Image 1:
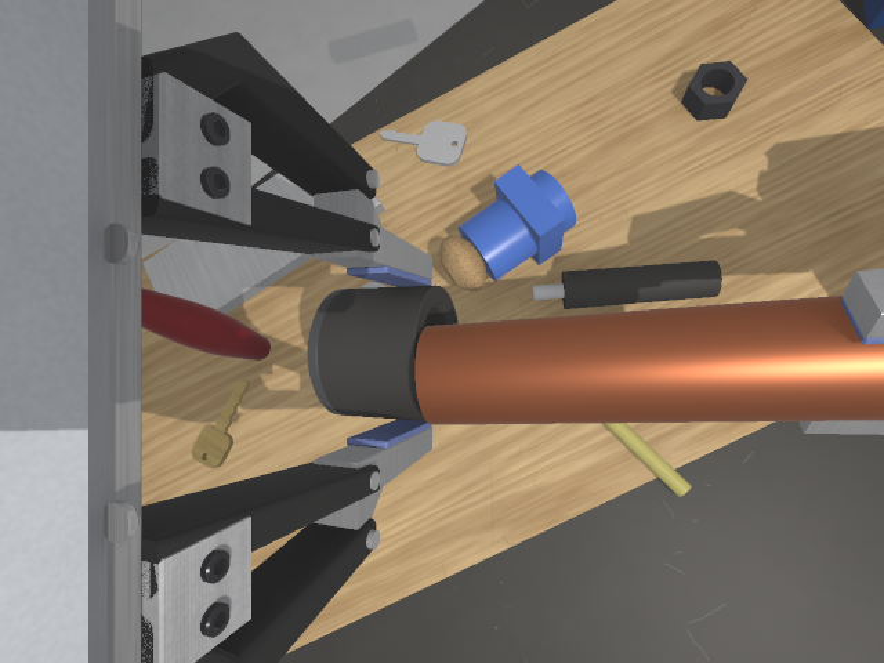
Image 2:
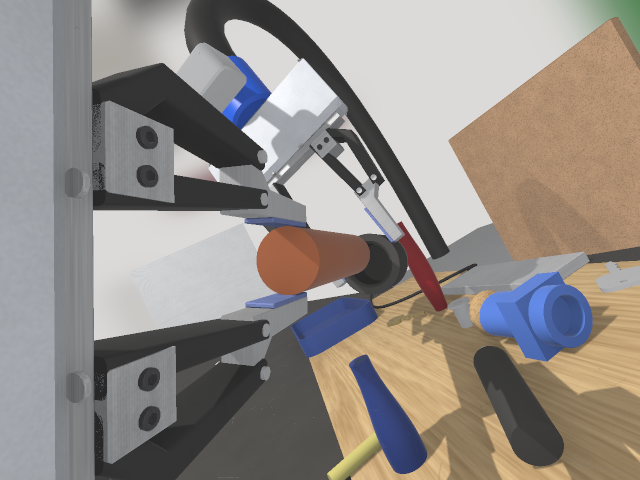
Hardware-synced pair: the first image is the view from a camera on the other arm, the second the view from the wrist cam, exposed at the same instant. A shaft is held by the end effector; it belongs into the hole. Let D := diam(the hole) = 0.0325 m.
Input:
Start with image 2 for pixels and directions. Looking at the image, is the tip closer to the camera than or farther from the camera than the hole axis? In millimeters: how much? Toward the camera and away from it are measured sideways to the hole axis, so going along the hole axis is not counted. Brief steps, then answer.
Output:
Image 2: tip at (350, 254), hole at (369, 264)
Image 1: tip at (432, 374), hole at (440, 353)
Let g be the gap along the axis, d the offset away from image 2's camera, and s the offset downward in image 2
s ≈ -9.6 mm
In image 2 it looks 12.9 mm out along the axis: 0.27 g + 0.96 d + 0.06 s = 12.9
In image 1 it looks -2.5 mm out along the axis: 0.94 g - 0.16 d + 0.3 s = -2.5
Solving: g = 2.7 mm, d = 13.3 mm
Answer: 13.3 mm farther
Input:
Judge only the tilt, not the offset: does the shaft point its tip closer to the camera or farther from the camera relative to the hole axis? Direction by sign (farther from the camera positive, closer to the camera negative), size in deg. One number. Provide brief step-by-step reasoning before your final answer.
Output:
If it were straight, the shaft would be seen about 19° from end-on
It's seen about 14° from end-on
Its tail end leans 19 - 14 = 5° closer to the camera, so its tip points farther from the camera
Answer: 5
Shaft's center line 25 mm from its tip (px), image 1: (509, 371)
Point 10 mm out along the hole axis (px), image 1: (467, 353)
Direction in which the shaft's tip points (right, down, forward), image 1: [-0.96, 0.06, 0.28]
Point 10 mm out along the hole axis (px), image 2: (365, 264)
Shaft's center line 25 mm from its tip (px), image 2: (341, 255)
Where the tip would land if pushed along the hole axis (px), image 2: (351, 254)
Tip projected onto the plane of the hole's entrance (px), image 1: (424, 374)
